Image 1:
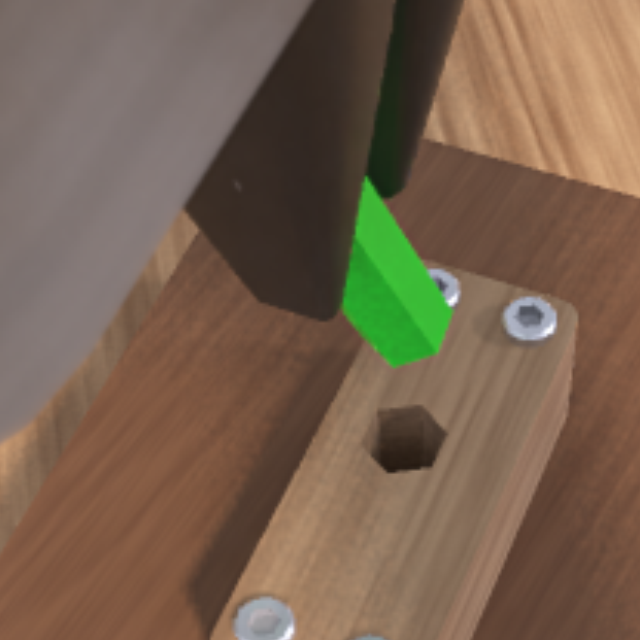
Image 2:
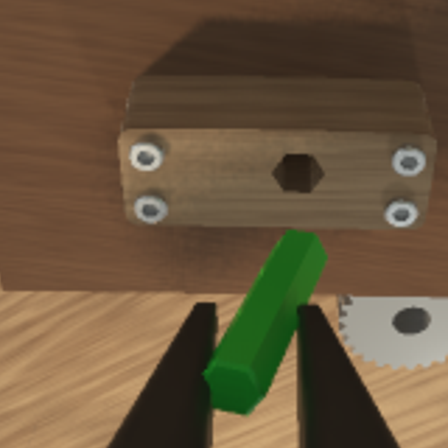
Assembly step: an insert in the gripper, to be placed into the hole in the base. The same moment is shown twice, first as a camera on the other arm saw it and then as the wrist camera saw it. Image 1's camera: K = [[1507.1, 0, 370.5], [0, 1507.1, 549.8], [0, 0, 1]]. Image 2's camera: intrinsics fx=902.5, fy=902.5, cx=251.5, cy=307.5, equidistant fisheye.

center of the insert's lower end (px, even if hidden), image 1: (410, 328)
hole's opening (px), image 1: (404, 438)
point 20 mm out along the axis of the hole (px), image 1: (398, 336)
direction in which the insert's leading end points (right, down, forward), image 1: [0.35, 0.33, 0.88]
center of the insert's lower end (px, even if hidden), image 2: (301, 251)
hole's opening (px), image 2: (298, 173)
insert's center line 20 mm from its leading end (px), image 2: (273, 306)
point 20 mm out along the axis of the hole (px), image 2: (300, 238)
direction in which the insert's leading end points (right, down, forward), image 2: [0.27, -0.49, 0.83]
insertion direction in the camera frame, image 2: [0.02, -0.70, 0.72]
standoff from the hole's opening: 22 mm
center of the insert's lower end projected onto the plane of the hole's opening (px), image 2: (298, 179)
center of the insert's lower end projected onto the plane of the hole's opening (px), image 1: (415, 441)

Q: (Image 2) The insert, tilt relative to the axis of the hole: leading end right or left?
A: right

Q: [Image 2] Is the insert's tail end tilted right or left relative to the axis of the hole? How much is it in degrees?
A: left, 13.9°

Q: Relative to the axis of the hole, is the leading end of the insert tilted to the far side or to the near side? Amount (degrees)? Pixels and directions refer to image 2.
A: far side, 14.4°

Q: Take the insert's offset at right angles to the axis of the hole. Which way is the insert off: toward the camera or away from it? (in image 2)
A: Away from the camera, 1 mm.

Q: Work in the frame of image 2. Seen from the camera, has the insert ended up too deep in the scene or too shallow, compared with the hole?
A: Too deep

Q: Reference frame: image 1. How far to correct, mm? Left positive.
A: 1 mm
